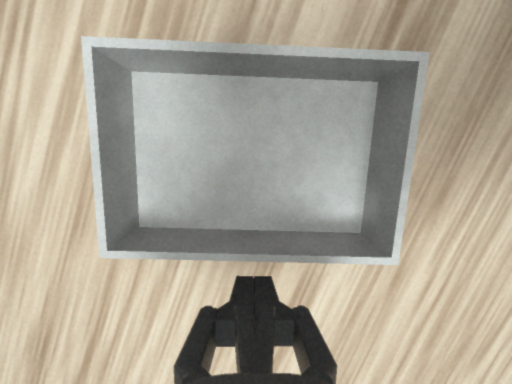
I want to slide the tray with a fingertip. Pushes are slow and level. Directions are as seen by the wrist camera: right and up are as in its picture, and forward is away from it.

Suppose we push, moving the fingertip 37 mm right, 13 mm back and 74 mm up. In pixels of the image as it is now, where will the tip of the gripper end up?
[324, 151]

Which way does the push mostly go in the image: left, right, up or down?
up

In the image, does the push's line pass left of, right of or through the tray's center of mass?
Right of it

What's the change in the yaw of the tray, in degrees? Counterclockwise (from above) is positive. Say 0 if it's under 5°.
31

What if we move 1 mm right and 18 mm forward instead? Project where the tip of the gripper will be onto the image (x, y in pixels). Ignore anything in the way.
[254, 275]
